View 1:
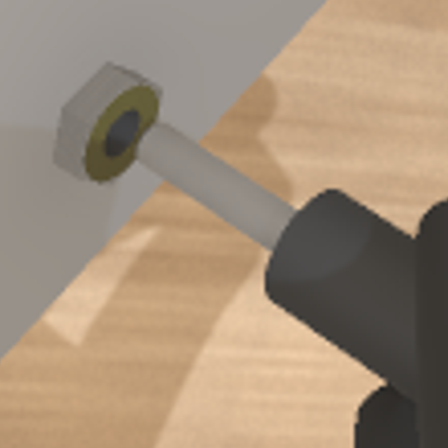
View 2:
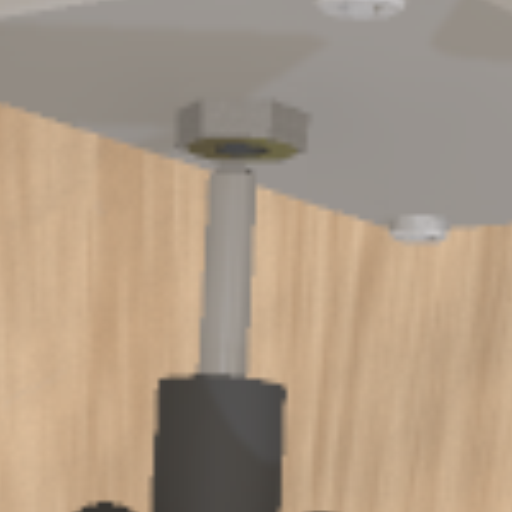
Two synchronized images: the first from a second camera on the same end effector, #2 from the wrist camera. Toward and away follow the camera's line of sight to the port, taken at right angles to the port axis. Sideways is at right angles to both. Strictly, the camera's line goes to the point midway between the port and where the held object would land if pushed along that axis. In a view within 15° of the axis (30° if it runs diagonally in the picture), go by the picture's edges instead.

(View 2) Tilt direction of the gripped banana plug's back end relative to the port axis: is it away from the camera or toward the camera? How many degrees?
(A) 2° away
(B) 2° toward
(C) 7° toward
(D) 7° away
B
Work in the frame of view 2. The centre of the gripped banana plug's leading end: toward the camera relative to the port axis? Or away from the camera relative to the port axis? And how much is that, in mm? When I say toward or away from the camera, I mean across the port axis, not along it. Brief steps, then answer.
View 2: leading end at (233, 170), port at (241, 149)
View 1: leading end at (148, 139), port at (121, 133)
Let g be the gap along the axis, d the offset away from view 2's camera, and s the offset to the right in view 2
s ≈ -0.6 mm
In view 2 it looks 1.7 mm out along the axis: 0.98 g + 0.22 d = 1.7
In view 1 it looks -0.7 mm across the axis (down is positive): -0.53 d - 0.85 s = -0.7
Solving: g = 1.2 mm, d = 2.3 mm
=> Away, 2.3 mm
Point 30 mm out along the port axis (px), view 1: (405, 309)
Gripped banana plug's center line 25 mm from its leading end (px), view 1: (373, 290)
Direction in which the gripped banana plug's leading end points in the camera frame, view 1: [-0.78, -0.41, 0.47]
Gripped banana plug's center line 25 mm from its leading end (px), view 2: (217, 471)
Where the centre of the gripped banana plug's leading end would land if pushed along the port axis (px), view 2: (233, 155)
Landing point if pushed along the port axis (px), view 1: (137, 133)
